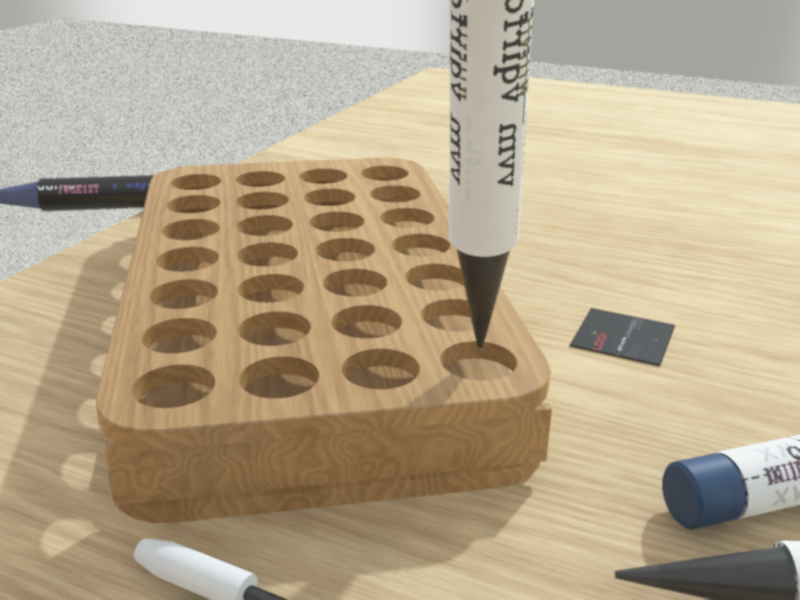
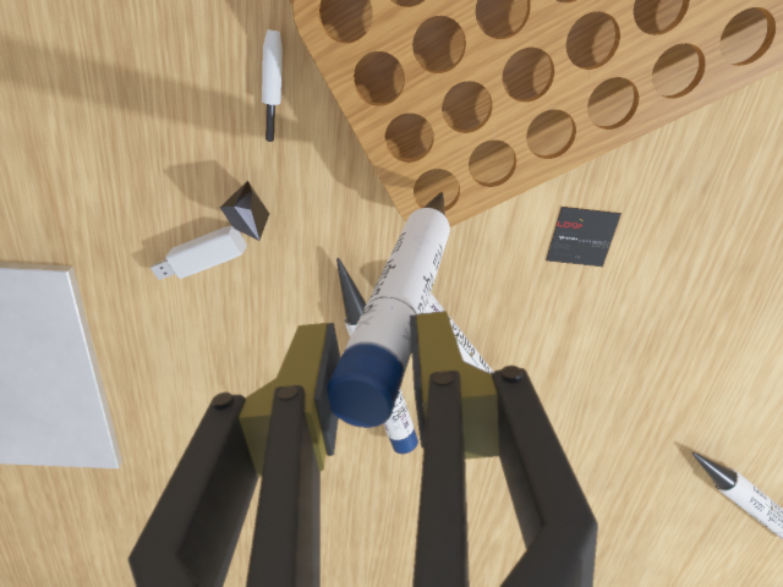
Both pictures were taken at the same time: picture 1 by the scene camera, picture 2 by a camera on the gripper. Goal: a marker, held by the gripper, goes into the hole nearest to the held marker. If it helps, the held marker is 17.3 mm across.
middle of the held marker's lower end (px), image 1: (480, 345)
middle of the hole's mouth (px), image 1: (478, 360)
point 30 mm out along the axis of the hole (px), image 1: (484, 260)
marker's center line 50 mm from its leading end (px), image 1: (485, 191)
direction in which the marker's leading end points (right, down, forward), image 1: [0.03, 0.77, 0.63]
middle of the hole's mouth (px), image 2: (436, 191)
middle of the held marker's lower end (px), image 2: (441, 193)
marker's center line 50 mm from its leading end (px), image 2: (422, 242)
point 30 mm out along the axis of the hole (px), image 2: (442, 217)
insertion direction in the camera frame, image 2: [0.00, -0.50, 0.86]
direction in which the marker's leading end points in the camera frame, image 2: [0.22, -0.51, 0.83]
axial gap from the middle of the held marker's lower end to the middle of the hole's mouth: 3.5 mm
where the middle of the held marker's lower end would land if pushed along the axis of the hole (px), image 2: (440, 191)
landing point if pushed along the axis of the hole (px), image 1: (479, 356)
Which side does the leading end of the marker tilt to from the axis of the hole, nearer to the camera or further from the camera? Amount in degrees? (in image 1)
further, 13 degrees
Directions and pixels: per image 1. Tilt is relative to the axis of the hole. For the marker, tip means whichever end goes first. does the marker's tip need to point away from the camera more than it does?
no
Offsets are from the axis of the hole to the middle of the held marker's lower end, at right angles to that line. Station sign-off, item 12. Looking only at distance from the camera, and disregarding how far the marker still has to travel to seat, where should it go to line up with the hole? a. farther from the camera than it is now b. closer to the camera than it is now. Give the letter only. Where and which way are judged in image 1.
b
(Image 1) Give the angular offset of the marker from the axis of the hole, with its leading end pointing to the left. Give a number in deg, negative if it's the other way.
-1
